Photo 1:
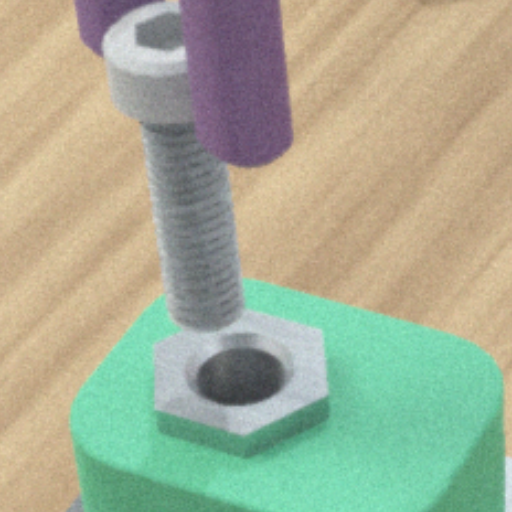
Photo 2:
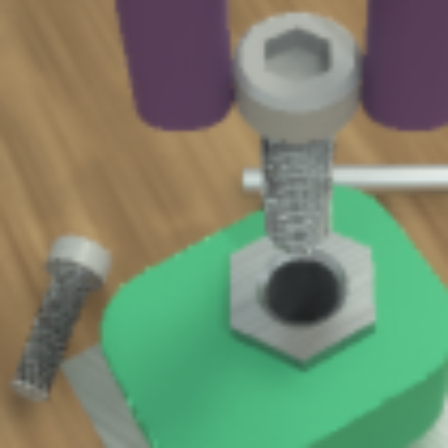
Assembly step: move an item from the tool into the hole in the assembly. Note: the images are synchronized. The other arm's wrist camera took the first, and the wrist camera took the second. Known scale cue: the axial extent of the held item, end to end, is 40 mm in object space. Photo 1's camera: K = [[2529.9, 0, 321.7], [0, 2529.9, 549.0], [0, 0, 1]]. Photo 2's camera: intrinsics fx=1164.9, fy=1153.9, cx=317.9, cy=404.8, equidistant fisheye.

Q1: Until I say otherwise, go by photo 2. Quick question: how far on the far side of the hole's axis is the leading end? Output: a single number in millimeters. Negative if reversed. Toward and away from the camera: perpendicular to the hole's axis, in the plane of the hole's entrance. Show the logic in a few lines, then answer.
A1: Photo 2: leading end at x=297, y=226, hole at x=301, y=286
Photo 1: leading end at x=206, y=310, hole at x=239, y=368
Let g be the gap along the axis, d the offset away from photo 2's camera, and s the offset to the right in photo 2
s ≈ 0.3 mm
In photo 2 it looks 8.9 mm out along the axis: 0.48 g + 0.88 d = 8.9
In photo 1 it looks 7.6 mm out along the axis: 0.75 g - 0.35 d + 0.55 s = 7.6
Solving: g = 11.7 mm, d = 3.8 mm
So: 3.8
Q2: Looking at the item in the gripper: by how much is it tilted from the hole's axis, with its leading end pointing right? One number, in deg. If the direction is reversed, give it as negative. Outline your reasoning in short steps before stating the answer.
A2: Leading end at x=297, y=226
30 mm back along its center line: x=297, y=105
If it were straight, that would be at x=284, y=104
The difference has a component of 12.6 px right
At about 8.02 px/mm, that's 12.6 / 8.02 = 1.6 mm
Its tail end leans asin(1.6 / 30) = 3° that way, so its leading end points left
So: -3
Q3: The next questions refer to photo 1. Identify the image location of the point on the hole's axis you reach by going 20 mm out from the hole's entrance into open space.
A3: x=227, y=246
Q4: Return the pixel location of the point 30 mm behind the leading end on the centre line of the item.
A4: x=178, y=105
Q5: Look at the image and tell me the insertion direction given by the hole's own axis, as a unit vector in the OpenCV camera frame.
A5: [0.05, 0.70, 0.71]
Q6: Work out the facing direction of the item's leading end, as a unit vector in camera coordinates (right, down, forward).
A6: [0.08, 0.73, 0.67]
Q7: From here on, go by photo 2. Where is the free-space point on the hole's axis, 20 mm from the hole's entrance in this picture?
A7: x=294, y=219
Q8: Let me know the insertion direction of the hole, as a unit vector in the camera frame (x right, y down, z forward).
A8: [0.04, 0.38, 0.92]
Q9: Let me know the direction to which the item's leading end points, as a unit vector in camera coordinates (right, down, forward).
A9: [-0.02, 0.38, 0.93]
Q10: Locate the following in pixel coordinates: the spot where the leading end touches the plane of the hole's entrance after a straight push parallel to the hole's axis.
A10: x=301, y=265
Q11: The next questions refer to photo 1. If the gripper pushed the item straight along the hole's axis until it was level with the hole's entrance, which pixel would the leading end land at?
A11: x=214, y=380
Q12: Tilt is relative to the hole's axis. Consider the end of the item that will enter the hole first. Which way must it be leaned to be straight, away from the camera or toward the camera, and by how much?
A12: Away from the camera, 3°
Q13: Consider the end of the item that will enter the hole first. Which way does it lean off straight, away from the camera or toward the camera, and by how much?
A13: Toward the camera, 3°
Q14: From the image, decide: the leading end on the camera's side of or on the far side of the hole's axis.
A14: camera's side
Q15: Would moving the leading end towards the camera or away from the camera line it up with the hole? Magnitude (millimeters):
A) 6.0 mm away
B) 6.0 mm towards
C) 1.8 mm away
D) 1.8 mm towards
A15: C
